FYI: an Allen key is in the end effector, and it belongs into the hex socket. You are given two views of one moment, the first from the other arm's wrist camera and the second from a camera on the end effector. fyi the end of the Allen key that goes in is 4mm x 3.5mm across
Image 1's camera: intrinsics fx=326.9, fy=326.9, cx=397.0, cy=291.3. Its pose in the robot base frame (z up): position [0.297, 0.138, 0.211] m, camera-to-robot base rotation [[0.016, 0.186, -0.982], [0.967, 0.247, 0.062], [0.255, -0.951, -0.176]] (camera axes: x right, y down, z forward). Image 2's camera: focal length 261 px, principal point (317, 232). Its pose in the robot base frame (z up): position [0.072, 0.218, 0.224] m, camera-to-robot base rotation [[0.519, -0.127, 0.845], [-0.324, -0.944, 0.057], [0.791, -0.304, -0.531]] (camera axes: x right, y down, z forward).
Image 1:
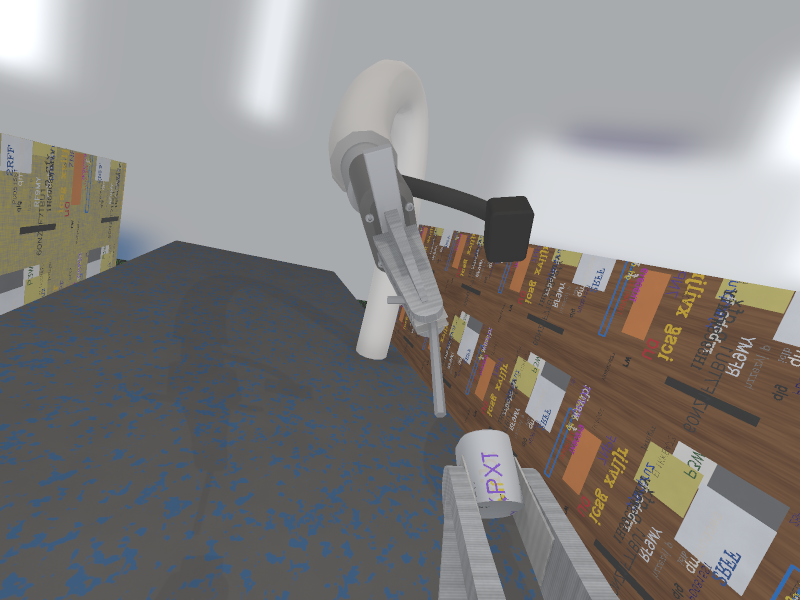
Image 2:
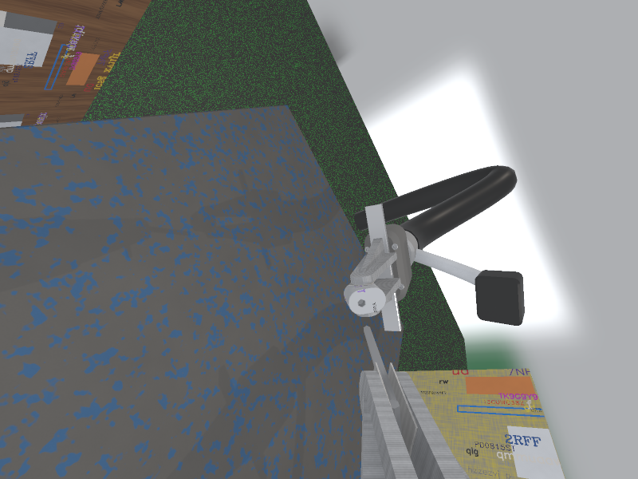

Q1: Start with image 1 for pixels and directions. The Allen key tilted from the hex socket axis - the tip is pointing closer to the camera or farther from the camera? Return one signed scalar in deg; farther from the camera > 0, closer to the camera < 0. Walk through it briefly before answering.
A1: Tip at (440, 415)
30 mm back along its center line: (434, 347)
If it were straight, that would be at (434, 342)
The difference has a component of 4.8 px farther from the camera
At about 1.44 px/mm, that's 4.8 / 1.44 = 3.3 mm
Its rear end leans asin(3.3 / 30) = 6° that way, so its tip points closer to the camera
Answer: -6
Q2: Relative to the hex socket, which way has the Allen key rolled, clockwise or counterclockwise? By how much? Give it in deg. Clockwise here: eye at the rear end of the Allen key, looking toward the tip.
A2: Unclear from this view: probably between 17 degrees clockwise and 17 degrees counterclockwise. I'd look again from closer, or from another side.
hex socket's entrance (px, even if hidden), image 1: (476, 447)
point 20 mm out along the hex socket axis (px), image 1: (467, 388)
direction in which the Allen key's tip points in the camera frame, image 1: [-0.02, 0.63, -0.77]
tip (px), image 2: (366, 328)
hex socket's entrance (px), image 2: (361, 303)
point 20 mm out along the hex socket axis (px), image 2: (371, 316)
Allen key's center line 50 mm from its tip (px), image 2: (386, 389)
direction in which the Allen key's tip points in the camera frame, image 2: [0.05, -0.05, 1.00]
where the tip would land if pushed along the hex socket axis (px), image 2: (362, 321)
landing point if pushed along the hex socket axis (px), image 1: (443, 447)
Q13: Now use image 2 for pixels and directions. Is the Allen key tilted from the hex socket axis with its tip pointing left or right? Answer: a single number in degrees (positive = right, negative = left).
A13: 6
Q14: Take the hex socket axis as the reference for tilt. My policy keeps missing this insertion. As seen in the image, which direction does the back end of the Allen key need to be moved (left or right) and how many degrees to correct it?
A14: Right, 6 degrees
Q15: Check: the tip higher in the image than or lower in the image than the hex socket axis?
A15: lower
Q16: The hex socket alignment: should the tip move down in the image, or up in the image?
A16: up
